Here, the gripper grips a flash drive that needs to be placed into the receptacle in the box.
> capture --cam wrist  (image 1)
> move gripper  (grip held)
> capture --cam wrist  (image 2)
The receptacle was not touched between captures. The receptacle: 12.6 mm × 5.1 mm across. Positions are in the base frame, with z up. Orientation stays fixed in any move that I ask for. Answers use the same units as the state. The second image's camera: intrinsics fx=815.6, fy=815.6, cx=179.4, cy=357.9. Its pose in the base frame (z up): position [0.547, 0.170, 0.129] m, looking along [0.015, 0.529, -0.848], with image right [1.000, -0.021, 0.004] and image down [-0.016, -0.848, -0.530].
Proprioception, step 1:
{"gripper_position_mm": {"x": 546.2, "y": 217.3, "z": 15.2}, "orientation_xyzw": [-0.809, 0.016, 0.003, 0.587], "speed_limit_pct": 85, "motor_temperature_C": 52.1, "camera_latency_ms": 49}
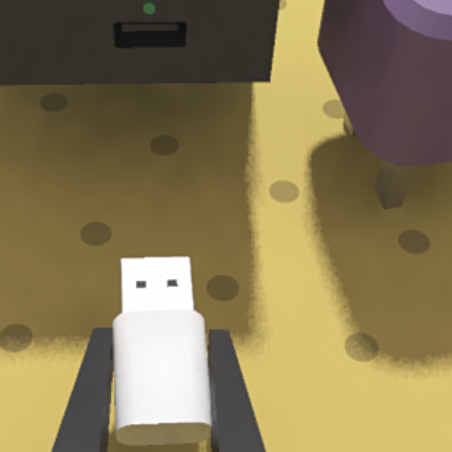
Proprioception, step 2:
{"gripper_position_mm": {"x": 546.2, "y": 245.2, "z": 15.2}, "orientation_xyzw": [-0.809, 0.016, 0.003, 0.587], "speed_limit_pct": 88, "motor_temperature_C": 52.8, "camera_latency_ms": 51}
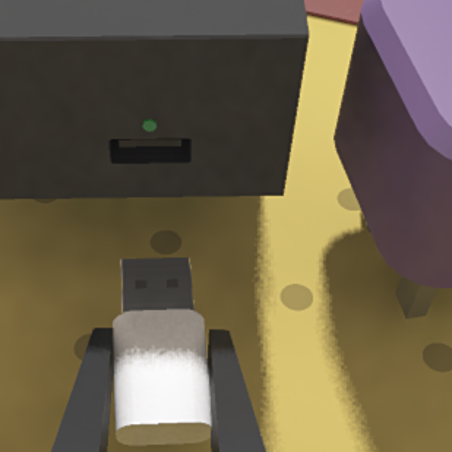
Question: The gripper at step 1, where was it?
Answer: {"x": 546.2, "y": 217.3, "z": 15.2}
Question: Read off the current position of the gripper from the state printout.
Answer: {"x": 546.2, "y": 245.2, "z": 15.2}
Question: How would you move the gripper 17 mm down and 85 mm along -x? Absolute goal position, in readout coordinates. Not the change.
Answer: {"x": 461.2, "y": 245.2, "z": -1.8}
